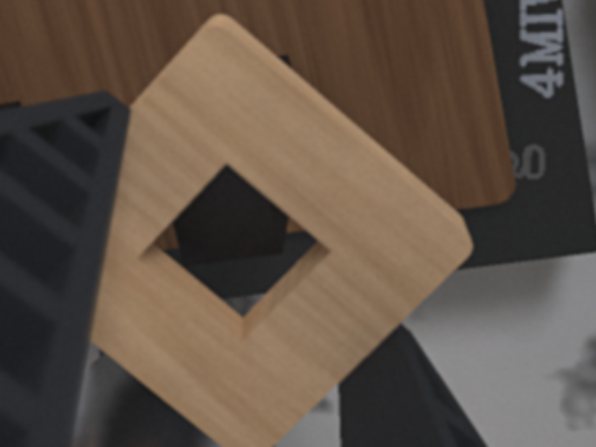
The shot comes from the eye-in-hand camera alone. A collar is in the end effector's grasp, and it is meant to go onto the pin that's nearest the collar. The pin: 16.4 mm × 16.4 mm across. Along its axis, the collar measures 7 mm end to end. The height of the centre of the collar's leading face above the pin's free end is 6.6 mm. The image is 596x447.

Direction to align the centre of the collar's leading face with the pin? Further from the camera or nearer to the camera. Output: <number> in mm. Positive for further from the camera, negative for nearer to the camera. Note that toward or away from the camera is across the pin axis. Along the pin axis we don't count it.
2
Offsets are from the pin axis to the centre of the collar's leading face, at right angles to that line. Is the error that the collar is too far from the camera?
No
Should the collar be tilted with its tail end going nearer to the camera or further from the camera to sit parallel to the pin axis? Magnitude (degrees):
5° further
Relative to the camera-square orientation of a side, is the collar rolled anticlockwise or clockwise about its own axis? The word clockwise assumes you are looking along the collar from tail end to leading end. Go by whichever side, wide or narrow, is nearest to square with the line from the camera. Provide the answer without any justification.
Clockwise
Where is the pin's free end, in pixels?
(221, 214)
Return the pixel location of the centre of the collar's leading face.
(236, 232)
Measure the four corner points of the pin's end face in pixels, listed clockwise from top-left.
(159, 175), (259, 160), (282, 253), (184, 266)
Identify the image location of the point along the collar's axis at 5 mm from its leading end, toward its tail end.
(234, 248)
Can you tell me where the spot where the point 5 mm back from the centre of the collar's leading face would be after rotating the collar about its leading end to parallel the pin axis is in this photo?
(231, 251)
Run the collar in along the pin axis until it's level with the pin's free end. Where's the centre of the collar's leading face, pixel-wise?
(242, 210)
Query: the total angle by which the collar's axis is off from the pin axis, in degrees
6
